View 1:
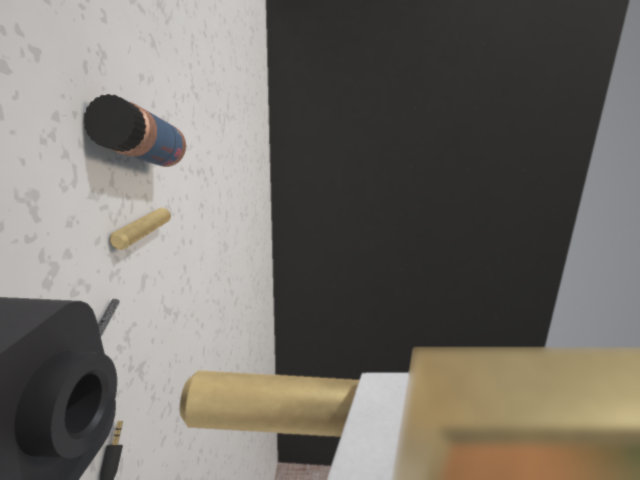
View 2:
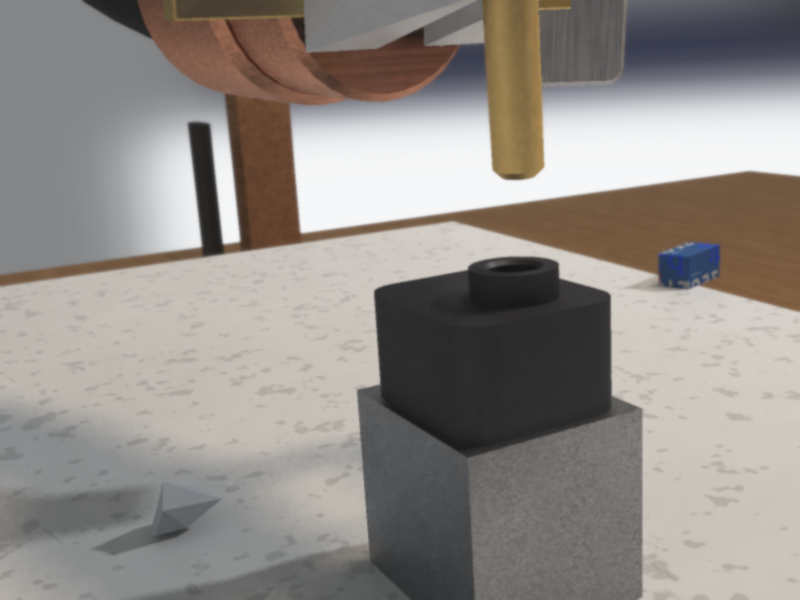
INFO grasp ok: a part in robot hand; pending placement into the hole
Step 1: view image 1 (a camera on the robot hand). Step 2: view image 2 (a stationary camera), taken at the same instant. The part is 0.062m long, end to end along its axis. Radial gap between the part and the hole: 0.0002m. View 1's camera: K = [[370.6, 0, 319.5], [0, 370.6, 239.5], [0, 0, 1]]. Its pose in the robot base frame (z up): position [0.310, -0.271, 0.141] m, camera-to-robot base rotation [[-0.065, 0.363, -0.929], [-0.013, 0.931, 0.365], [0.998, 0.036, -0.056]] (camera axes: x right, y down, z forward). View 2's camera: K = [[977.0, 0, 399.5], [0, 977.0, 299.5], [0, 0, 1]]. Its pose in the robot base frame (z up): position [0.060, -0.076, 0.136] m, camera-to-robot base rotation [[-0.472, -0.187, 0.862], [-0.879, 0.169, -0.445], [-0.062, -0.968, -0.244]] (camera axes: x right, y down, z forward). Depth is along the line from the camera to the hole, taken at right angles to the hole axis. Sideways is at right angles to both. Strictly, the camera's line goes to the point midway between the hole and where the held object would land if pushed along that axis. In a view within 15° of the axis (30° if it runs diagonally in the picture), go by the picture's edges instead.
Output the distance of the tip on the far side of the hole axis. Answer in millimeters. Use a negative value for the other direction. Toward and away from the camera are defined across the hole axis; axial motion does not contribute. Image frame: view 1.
1.4

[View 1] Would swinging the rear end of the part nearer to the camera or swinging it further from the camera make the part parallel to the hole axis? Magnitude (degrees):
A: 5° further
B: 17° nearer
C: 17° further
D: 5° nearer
D

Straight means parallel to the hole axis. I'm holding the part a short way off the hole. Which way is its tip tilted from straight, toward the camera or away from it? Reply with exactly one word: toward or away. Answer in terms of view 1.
toward

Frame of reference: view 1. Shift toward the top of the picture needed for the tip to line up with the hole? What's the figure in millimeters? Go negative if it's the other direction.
-2.3

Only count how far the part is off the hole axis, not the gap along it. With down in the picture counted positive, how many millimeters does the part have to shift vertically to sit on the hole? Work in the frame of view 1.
2.3 mm
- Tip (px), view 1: (185, 397)
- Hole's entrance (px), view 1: (88, 403)
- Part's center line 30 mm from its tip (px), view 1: (316, 405)
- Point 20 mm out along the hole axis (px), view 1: (175, 408)
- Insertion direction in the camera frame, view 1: [-1.00, -0.04, 0.06]
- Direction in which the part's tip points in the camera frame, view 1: [-1.00, -0.07, -0.03]
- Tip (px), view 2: (518, 176)
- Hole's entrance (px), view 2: (513, 265)
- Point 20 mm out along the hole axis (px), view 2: (510, 182)
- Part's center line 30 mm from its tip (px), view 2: (512, 43)
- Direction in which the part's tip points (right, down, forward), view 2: [0.09, 0.94, 0.33]
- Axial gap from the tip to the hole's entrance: 21.4 mm
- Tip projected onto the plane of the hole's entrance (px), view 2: (521, 267)
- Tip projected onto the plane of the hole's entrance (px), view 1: (95, 392)
